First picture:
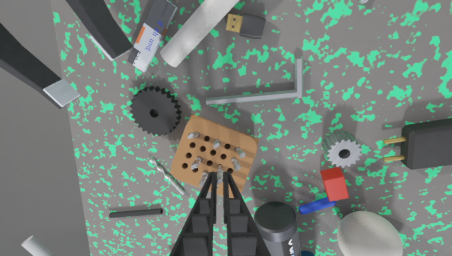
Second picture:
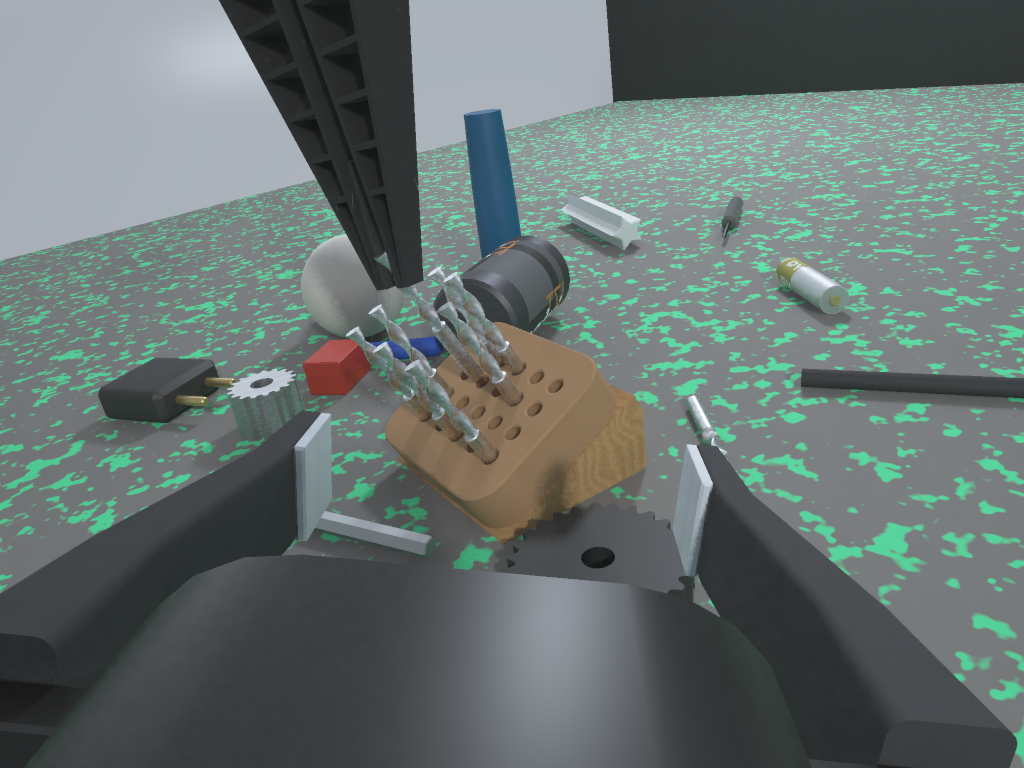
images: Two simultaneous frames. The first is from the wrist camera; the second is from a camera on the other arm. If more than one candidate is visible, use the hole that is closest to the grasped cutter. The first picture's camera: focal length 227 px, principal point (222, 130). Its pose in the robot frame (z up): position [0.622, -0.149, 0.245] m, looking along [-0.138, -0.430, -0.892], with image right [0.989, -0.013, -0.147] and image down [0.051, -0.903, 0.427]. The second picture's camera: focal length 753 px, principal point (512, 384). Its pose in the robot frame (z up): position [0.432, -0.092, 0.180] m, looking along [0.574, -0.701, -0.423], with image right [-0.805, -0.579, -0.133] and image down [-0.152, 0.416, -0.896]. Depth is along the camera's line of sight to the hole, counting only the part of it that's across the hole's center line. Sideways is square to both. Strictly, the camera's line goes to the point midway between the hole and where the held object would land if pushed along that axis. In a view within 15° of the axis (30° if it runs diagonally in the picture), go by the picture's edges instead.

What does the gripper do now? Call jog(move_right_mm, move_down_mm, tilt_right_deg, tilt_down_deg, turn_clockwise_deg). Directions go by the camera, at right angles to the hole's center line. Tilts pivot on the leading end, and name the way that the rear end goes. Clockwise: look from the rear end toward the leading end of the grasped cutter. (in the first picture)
jog(0.0, 0.0, 0, 0, 0)
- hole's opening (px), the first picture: (219, 166)
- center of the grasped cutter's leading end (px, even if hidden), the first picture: (219, 167)
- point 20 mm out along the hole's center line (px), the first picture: (219, 170)
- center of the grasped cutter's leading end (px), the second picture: (478, 376)
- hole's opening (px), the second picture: (481, 381)
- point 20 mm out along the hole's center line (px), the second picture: (450, 342)
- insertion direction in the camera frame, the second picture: [0.49, 0.64, 0.59]
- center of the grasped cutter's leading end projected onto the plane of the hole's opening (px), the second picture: (481, 381)
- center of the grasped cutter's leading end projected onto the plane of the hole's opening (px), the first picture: (219, 167)
